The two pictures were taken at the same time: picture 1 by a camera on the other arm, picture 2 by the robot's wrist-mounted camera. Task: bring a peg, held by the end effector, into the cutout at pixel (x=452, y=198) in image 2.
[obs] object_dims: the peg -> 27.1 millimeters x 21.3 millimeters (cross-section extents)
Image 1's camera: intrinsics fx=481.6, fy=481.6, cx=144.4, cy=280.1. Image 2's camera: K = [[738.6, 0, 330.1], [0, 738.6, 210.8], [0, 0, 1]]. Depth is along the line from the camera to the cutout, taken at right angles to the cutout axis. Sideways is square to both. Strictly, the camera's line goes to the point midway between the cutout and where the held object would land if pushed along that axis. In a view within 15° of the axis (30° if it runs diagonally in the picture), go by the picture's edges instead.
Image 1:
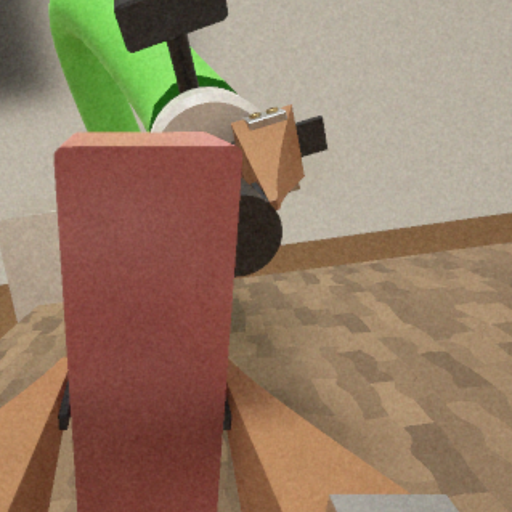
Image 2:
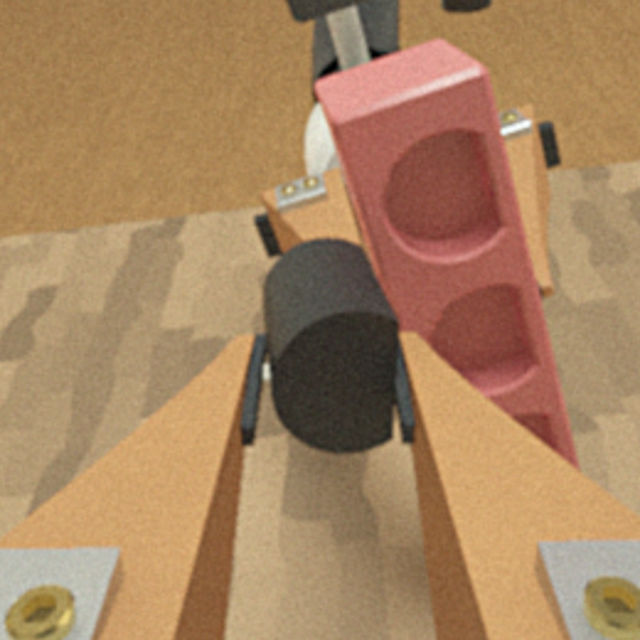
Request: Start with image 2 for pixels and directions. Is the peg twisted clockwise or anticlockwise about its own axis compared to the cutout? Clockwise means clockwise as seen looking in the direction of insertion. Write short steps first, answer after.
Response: Across its leading end, its midline runs from (275, 298) to (374, 295)
Matched to the cutout, that would run from (278, 313) to (372, 279)
So it's rolled about 20° clockwise
=> clockwise
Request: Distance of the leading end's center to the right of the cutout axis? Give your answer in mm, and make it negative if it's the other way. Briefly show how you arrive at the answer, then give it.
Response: Leading end at (325, 296), cutout at (452, 198)
Gap along the axis ≈ 13.6 mm
Pushed straight in, it lands at (318, 267)
Its miss has a component of 151.0 px to the left
Scale that way ≈ 4.38 px/mm
Offset = 151.0 / 4.38 = 34.5 mm
=> -34.5
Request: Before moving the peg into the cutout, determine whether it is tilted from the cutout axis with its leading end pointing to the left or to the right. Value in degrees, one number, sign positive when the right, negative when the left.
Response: -2
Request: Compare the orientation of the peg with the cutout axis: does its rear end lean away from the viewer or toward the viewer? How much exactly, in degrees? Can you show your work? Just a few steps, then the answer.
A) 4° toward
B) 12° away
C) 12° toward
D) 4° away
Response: Leading end at (325, 296)
30 mm back along its center line: (346, 366)
If it were straight, that would be at (345, 379)
The difference has a component of 11.1 px toward the viewer
At about 4.76 px/mm, that's 11.1 / 4.76 = 2.3 mm
Its rear end leans asin(2.3 / 30) = 4° that way, so its leading end points away from the viewer
=> A
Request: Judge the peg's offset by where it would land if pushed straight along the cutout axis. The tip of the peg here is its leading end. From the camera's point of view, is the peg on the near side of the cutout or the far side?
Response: The far side.
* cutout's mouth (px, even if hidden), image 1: (130, 233)
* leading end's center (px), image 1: (239, 237)
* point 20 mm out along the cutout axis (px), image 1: (128, 216)
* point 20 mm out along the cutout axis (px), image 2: (479, 234)
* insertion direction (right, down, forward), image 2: [-0.12, -0.38, 0.92]
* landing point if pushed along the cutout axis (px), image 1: (250, 251)
